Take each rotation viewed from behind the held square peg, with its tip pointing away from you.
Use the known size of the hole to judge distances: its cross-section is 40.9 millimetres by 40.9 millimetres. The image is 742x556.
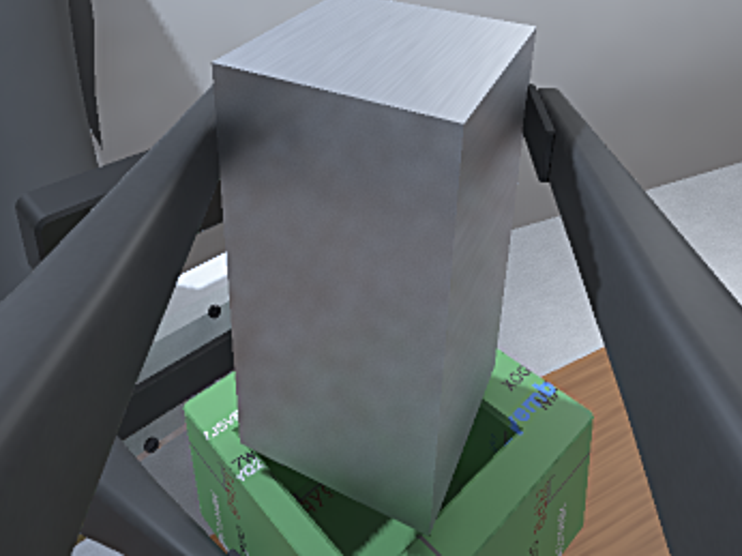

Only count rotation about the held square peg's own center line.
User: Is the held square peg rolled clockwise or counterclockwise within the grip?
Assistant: clockwise
